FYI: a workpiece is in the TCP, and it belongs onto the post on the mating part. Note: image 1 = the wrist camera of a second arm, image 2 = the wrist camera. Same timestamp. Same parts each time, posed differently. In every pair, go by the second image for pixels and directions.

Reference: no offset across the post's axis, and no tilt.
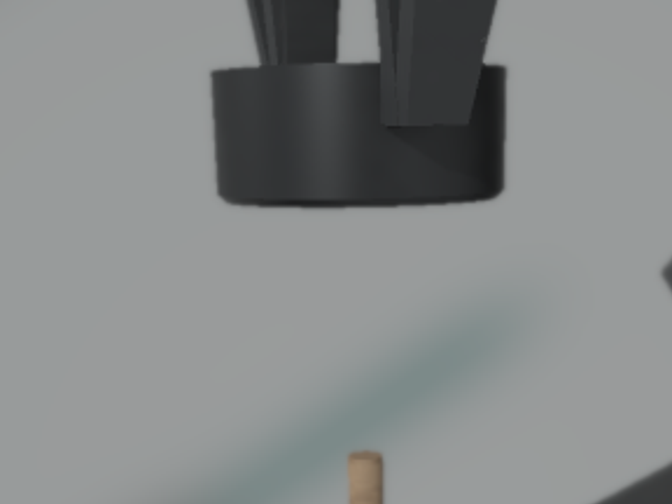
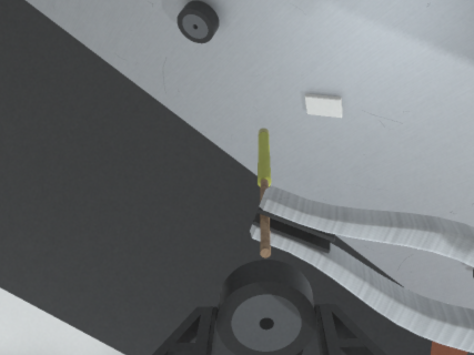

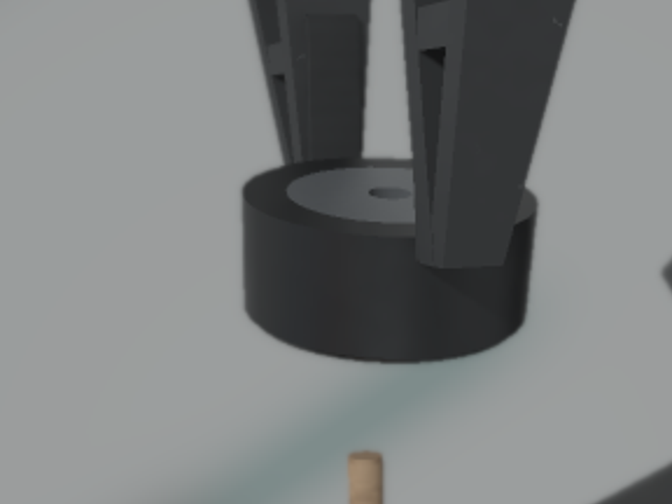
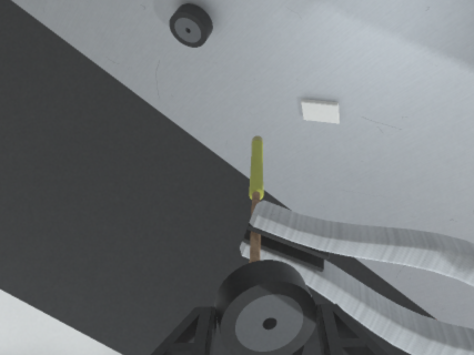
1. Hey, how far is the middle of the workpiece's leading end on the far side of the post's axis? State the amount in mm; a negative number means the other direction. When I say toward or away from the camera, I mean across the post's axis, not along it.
-1.6
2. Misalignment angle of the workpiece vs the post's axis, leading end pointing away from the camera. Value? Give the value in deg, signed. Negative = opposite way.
-0.9
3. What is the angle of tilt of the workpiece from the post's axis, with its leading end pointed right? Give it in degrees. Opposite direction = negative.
-12.3
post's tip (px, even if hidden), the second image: [254, 274]
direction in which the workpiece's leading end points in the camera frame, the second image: [-0.25, -0.38, 0.89]

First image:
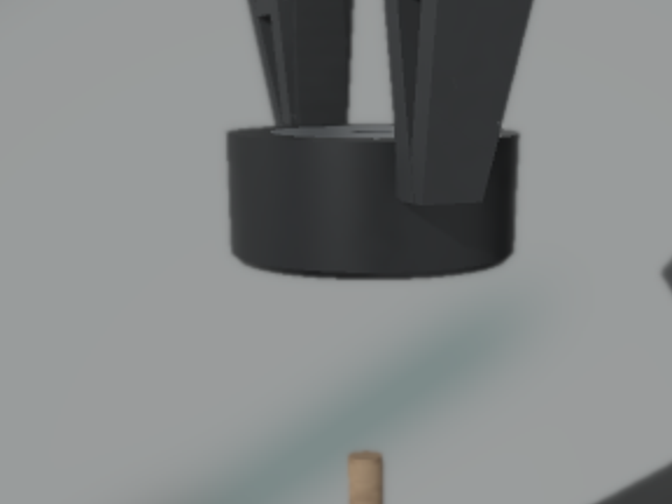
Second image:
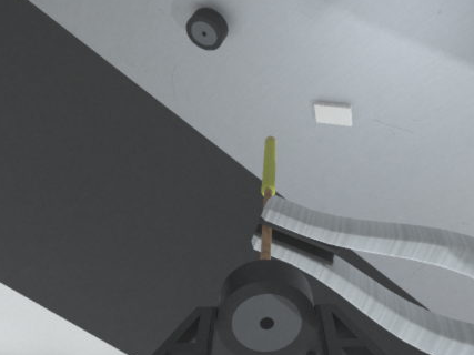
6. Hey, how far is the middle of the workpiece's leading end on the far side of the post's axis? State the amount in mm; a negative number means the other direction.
-1.0
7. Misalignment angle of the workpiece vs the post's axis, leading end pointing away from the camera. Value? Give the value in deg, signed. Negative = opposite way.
0.1
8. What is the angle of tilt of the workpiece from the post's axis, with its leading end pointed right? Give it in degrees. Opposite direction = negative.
-3.2
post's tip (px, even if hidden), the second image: [265, 265]
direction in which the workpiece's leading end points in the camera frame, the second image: [-0.06, -0.36, 0.93]

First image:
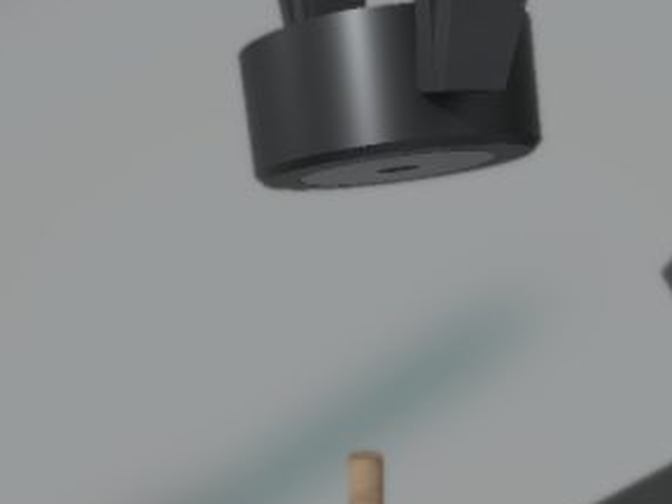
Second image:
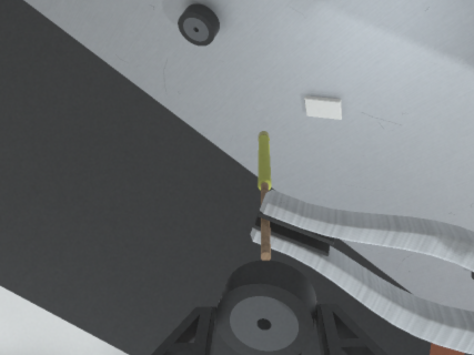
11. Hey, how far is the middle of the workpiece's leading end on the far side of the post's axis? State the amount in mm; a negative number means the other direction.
-3.5
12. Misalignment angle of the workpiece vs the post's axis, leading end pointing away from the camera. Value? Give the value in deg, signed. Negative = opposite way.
-2.8
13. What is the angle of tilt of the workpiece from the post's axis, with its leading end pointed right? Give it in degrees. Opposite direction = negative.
9.8
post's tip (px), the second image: [265, 256]
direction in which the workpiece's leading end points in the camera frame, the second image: [0.14, -0.42, 0.90]

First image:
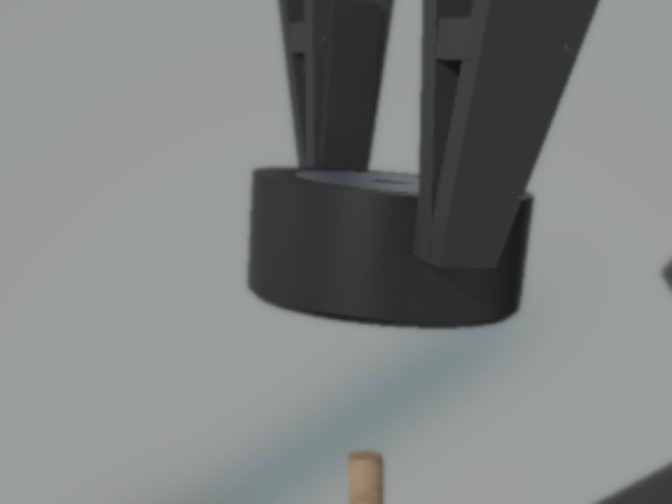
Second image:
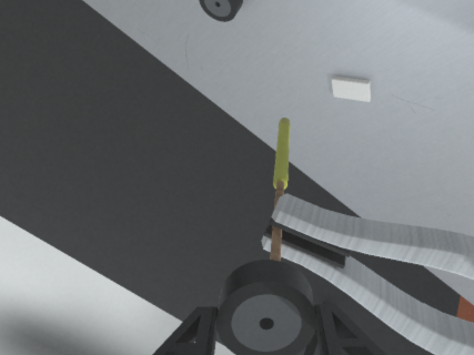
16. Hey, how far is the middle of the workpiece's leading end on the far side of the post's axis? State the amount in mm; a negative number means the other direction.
-2.7
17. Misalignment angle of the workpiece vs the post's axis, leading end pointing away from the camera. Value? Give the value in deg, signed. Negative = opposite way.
4.9
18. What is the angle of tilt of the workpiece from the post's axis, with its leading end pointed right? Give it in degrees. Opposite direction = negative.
-3.6
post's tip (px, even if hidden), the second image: [274, 273]
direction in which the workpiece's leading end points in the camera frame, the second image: [-0.03, -0.37, 0.93]

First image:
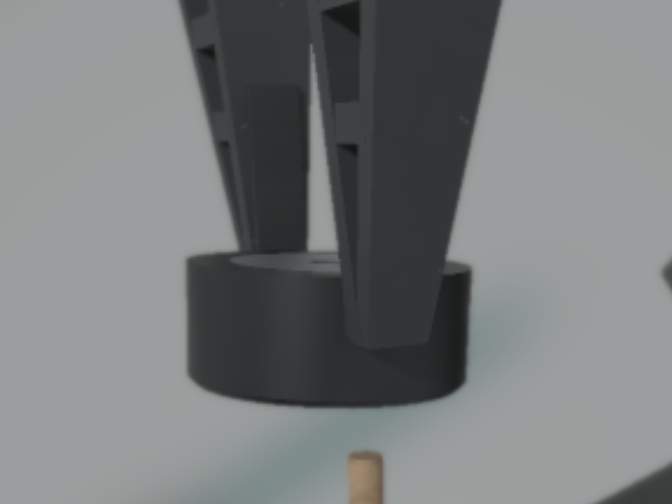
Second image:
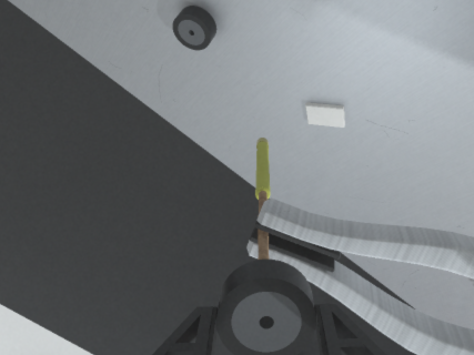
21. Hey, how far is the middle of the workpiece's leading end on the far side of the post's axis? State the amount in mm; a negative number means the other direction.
4.2
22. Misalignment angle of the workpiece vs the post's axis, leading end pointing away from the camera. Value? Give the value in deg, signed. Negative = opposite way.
3.0
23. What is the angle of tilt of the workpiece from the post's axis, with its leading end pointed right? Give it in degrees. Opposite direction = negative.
0.1
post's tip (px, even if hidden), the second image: [263, 272]
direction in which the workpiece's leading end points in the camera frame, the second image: [-0.03, -0.30, 0.95]
